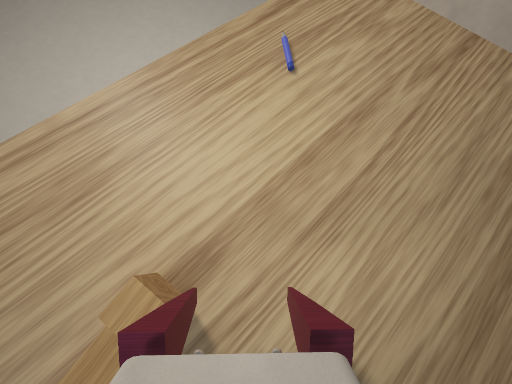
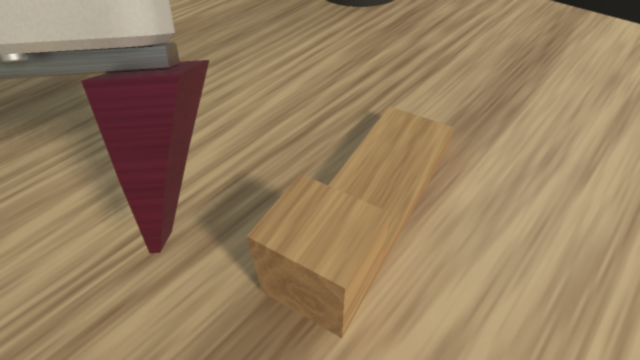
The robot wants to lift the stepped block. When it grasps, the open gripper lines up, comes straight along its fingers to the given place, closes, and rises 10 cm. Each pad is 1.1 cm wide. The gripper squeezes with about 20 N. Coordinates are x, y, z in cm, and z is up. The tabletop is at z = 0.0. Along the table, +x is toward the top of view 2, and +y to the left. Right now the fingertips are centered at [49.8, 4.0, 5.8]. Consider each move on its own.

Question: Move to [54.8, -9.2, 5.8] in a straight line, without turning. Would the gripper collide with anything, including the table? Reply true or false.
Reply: false

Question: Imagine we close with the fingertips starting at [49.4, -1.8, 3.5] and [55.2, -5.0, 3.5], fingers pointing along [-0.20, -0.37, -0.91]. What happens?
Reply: It's held firmly, and lifts cleanly.

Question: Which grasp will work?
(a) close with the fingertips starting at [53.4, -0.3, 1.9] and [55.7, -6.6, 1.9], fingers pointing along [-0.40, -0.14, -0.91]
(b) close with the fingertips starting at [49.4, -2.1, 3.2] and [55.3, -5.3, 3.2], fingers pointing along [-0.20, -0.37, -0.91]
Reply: (b)

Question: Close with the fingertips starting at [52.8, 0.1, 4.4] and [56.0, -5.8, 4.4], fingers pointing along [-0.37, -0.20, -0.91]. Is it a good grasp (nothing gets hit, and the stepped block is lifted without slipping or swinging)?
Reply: No.

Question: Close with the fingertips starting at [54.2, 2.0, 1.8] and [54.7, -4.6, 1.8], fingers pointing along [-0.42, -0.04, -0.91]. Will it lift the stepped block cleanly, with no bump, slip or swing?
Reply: No.

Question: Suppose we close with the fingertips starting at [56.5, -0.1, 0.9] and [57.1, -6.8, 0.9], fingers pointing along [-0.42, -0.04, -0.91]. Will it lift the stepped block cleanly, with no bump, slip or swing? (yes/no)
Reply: no

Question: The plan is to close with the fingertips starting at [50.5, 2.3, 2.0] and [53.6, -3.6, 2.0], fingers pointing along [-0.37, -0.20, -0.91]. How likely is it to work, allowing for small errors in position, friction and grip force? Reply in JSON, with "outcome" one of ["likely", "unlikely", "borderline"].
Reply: {"outcome": "unlikely"}

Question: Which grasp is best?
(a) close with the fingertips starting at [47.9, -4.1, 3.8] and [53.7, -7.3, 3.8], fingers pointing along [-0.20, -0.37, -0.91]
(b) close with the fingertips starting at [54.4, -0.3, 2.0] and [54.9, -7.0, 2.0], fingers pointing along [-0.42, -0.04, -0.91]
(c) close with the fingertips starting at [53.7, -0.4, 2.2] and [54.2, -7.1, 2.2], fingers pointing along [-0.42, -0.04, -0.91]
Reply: (a)
